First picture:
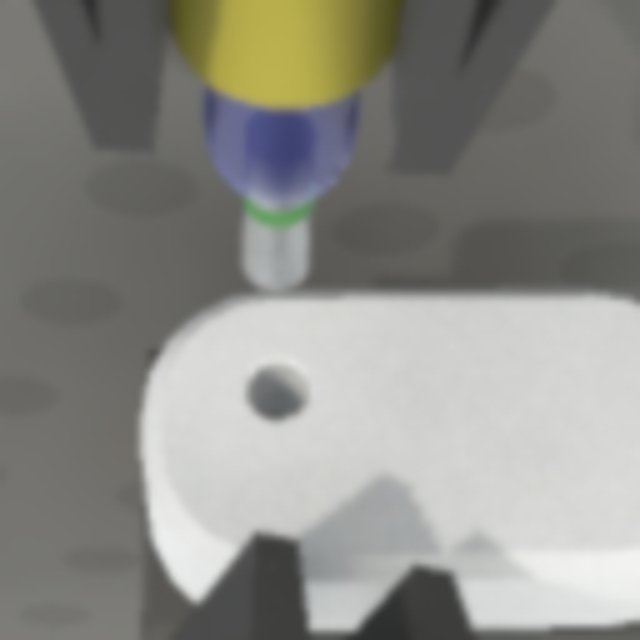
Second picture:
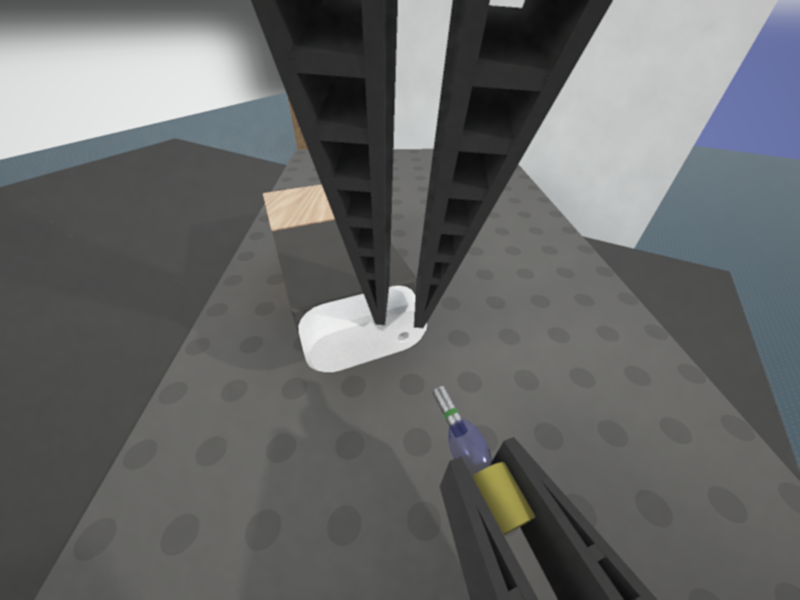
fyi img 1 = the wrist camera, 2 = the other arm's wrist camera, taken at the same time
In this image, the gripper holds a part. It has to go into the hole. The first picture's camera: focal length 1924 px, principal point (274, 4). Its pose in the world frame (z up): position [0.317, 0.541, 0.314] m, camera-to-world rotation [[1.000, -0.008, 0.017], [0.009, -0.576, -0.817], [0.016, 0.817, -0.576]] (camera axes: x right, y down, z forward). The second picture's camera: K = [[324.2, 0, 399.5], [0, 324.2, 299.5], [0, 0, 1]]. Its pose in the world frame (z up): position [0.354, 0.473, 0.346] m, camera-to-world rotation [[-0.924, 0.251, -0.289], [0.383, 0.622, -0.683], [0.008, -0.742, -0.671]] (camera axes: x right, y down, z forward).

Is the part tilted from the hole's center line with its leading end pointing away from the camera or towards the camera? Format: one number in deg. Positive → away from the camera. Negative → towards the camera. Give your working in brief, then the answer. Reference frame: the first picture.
If it were straight, the part would be seen about 28° from end-on
It's seen about 31° from end-on
Its rear end leans 31 - 28 = 3° away from the camera, so its leading end points towards the camera
Final answer: -3
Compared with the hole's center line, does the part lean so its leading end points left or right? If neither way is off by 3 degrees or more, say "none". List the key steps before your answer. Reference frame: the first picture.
Leading end at (275, 263)
20 mm back along its center line: (282, 88)
If it were straight, that would be at (278, 107)
The difference has a component of 3.5 px right
At about 16.68 px/mm, that's 3.5 / 16.68 = 0.2 mm
Its rear end leans asin(0.2 / 20) = 1° that way, so its leading end points left
Final answer: none
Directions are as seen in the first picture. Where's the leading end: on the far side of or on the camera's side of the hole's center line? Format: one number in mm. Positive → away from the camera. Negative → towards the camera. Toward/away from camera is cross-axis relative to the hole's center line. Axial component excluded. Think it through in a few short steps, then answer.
The first picture: leading end at (275, 263), hole at (278, 389)
The second picture: leading end at (438, 390), hole at (403, 336)
Let g be the gap along the axis, d the offset away from the first picture's camera, and s the offset to the right in the first picture
s ≈ -0.4 mm
In the first picture it looks 8.5 mm out along the axis: 0.4 g + 0.91 d = 8.5
In the second picture it looks 20.7 mm out along the axis: 0.8 g + 0.56 d - 0.22 s = 20.7
Solving: g = 27.8 mm, d = -2.9 mm
Final answer: -2.9
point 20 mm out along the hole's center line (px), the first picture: (281, 275)
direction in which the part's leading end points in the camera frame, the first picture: [-0.02, 0.63, 0.78]
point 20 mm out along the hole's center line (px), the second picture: (425, 376)
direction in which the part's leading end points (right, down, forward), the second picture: [-0.37, -0.67, 0.64]
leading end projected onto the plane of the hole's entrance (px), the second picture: (404, 331)
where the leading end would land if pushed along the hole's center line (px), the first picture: (272, 426)
